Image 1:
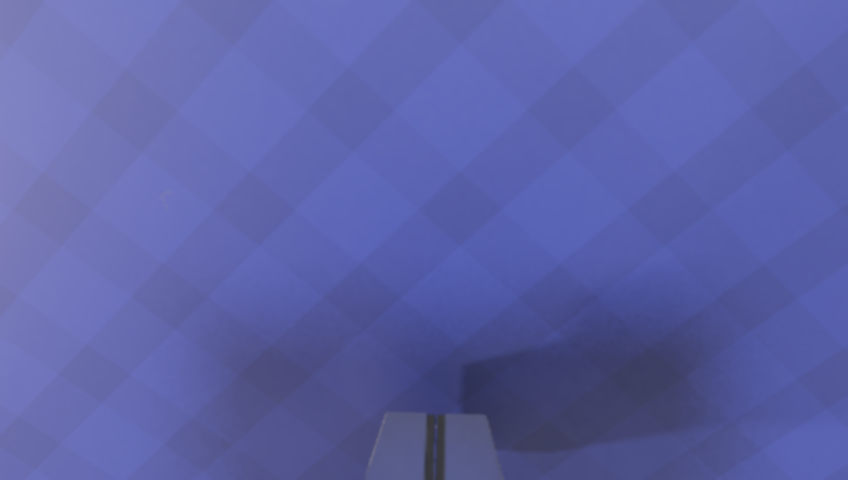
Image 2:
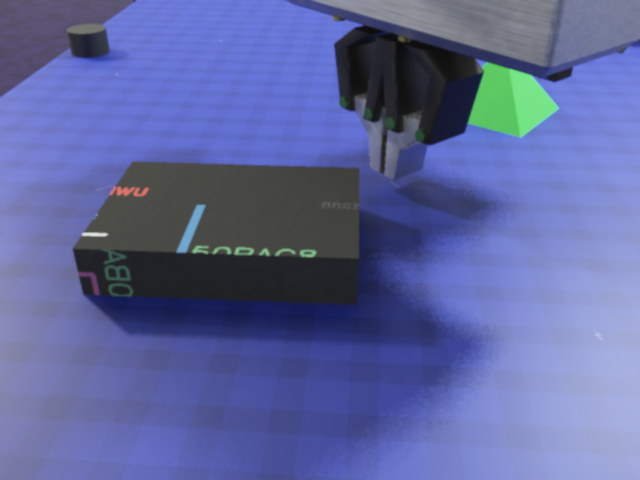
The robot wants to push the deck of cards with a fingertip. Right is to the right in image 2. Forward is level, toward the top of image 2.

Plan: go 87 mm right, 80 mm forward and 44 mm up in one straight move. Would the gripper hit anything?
No
